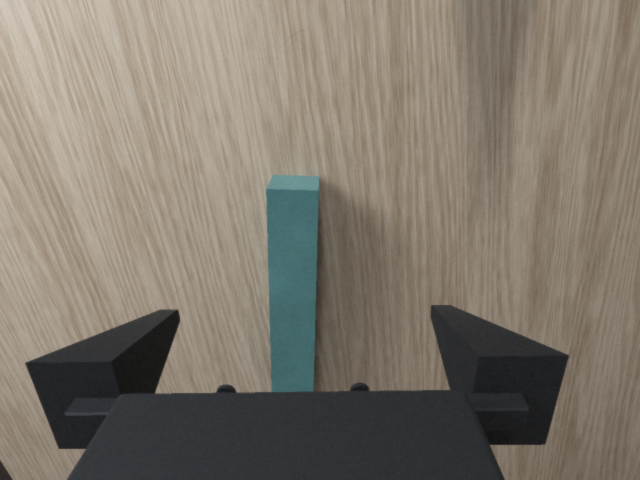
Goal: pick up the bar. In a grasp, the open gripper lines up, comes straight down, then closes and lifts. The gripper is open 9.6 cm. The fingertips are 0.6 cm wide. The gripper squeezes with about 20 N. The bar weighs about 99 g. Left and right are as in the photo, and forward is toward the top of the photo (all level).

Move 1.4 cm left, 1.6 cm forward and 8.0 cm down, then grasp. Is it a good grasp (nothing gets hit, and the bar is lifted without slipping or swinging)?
Yes.
